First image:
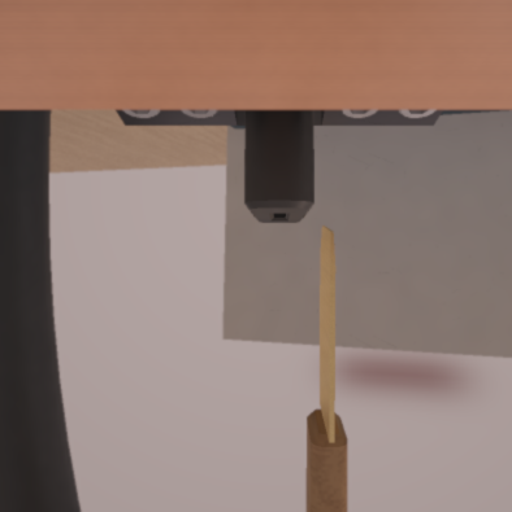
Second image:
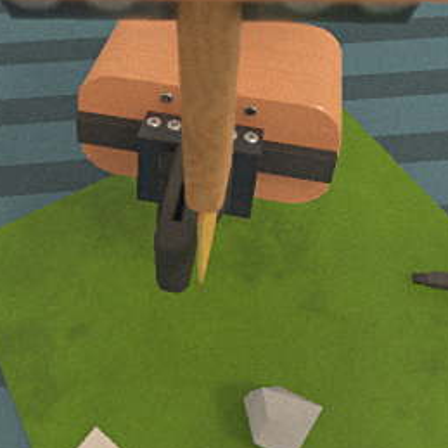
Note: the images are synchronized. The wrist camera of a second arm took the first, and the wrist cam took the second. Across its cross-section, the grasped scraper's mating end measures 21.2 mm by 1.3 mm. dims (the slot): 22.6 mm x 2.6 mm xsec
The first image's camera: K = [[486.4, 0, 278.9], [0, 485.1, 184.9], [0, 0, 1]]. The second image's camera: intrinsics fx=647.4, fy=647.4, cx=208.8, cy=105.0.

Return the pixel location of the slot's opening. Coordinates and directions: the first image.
(279, 217)
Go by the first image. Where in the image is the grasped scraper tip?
(327, 228)
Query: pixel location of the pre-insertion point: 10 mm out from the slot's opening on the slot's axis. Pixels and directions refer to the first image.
(279, 266)
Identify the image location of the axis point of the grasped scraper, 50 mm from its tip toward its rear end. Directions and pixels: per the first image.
(326, 426)
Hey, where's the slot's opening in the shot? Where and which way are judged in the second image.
(183, 190)
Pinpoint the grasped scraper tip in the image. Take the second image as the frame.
(207, 255)
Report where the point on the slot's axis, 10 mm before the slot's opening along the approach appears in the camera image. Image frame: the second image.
(183, 173)
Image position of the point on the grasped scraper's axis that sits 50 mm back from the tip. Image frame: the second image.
(209, 180)
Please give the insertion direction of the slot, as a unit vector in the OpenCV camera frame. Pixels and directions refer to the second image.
[-0.04, 0.65, 0.76]
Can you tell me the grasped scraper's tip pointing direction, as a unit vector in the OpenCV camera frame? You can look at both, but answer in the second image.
[-0.01, 0.56, 0.83]
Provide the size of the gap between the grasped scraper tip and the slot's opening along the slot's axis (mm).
1.3 mm
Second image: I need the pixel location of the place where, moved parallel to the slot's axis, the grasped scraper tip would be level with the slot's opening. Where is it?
(207, 257)
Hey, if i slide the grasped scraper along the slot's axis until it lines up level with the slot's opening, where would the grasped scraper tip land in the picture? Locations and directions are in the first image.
(327, 223)
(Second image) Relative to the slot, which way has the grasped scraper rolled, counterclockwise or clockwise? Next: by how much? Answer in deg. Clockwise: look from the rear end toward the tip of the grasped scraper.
Clockwise, 1°
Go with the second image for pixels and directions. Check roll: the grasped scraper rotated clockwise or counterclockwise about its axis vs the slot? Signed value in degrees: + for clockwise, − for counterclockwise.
1
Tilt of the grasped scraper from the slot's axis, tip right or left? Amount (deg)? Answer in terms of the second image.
Right, 1°
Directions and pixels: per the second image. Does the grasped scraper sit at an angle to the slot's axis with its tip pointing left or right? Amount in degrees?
Right, 1°
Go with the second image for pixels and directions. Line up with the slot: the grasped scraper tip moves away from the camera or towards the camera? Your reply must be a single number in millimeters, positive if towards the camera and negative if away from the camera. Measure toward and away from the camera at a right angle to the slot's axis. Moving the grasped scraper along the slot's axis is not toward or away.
-24.0
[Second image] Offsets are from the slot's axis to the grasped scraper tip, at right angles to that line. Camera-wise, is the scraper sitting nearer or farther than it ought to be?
nearer
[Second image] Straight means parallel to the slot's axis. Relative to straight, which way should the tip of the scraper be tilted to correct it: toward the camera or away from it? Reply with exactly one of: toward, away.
toward
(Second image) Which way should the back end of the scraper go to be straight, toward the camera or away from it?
Away from the camera, by 7°.
